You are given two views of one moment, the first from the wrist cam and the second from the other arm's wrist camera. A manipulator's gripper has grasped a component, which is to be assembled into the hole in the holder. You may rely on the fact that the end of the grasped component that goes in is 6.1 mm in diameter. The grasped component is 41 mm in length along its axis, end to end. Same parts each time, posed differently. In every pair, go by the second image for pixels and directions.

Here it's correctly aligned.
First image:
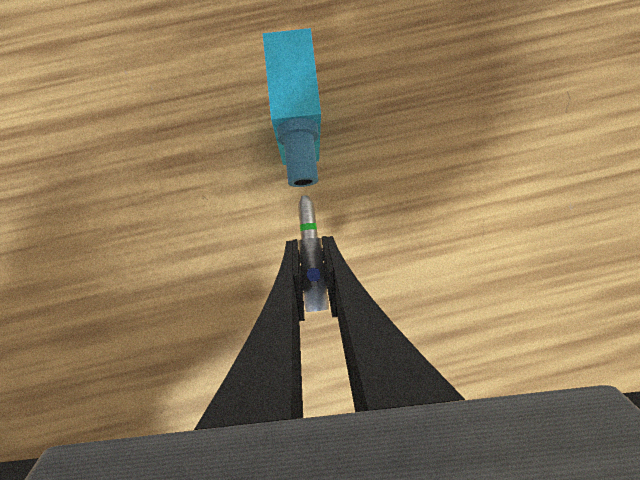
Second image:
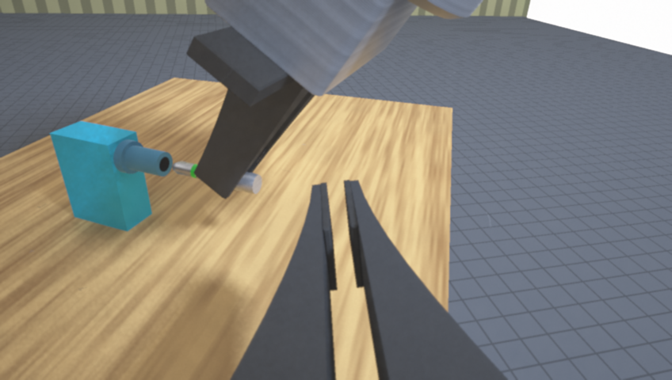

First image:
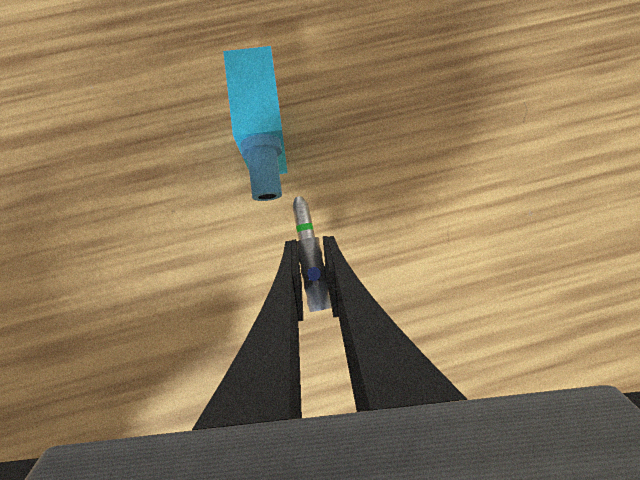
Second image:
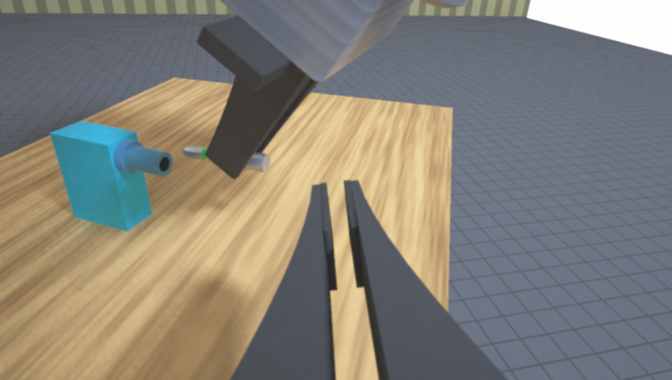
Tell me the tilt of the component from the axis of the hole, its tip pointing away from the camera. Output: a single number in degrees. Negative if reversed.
-3
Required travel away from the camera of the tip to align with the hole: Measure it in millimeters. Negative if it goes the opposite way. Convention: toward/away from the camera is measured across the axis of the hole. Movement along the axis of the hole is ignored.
-9
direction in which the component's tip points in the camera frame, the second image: [-0.96, -0.16, 0.23]

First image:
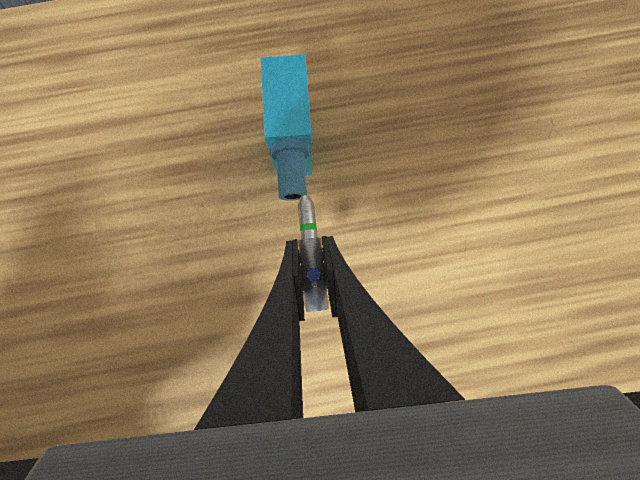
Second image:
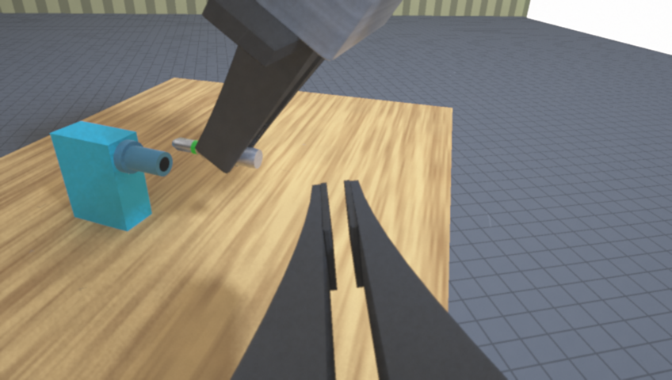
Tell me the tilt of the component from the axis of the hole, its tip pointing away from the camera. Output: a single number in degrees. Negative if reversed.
-2
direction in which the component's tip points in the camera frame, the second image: [-0.95, -0.19, 0.24]
